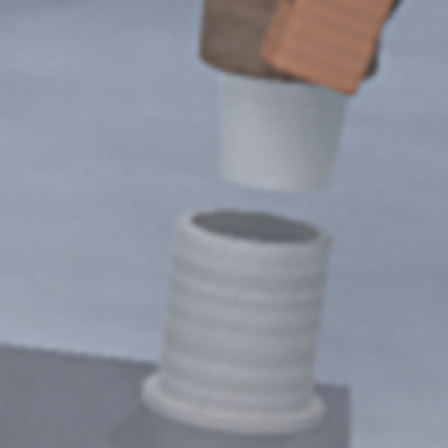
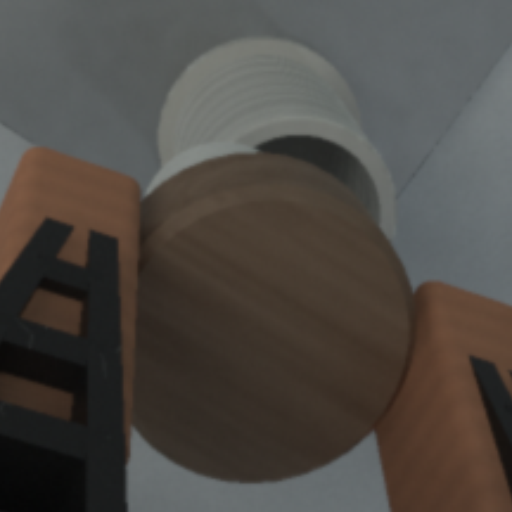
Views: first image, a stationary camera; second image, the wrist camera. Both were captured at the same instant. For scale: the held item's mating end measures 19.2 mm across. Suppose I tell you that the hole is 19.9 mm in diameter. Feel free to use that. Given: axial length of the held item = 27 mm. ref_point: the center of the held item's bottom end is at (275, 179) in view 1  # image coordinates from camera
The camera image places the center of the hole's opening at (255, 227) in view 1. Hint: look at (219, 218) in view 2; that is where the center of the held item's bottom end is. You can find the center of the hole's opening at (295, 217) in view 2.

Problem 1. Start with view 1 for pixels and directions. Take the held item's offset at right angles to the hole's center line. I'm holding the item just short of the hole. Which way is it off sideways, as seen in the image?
Right.
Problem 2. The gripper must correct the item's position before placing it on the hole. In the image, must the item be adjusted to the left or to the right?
To the left
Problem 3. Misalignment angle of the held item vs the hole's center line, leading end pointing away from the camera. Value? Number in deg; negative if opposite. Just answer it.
-1
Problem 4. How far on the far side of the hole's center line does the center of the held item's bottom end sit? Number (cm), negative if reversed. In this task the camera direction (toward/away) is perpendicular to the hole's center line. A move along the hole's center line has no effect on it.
-1.1
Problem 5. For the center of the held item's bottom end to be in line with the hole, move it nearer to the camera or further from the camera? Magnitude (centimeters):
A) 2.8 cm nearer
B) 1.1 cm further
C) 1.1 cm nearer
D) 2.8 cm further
B
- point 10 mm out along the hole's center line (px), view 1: (263, 163)
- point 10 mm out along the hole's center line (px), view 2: (311, 254)
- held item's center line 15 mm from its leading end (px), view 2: (242, 280)
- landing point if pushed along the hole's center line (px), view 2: (209, 183)
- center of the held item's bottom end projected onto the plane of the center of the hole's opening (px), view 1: (267, 244)
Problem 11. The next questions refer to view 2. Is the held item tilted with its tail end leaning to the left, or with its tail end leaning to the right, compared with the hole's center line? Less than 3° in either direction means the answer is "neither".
neither
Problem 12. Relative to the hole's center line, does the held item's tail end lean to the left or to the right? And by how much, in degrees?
2° right
